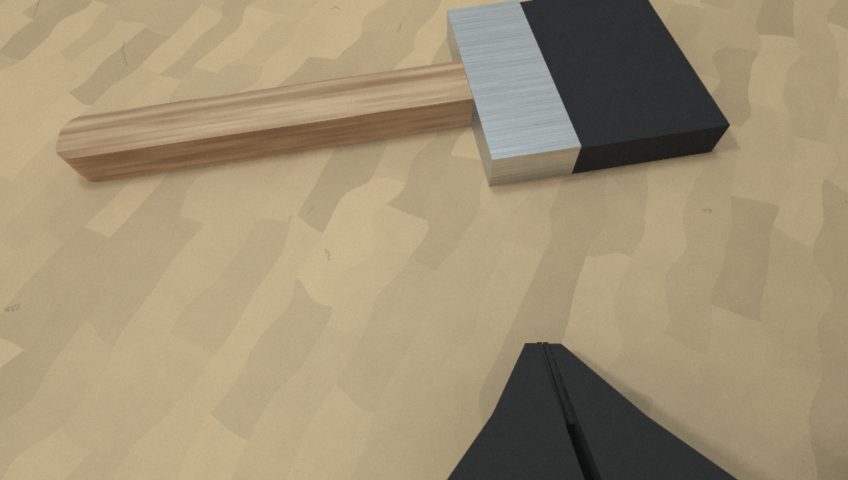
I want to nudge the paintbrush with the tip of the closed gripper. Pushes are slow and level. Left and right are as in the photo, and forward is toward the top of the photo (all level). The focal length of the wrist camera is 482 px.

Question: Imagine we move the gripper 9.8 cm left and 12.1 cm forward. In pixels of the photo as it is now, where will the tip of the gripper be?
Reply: [239, 40]

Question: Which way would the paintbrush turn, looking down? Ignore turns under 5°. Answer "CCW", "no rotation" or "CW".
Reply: CW
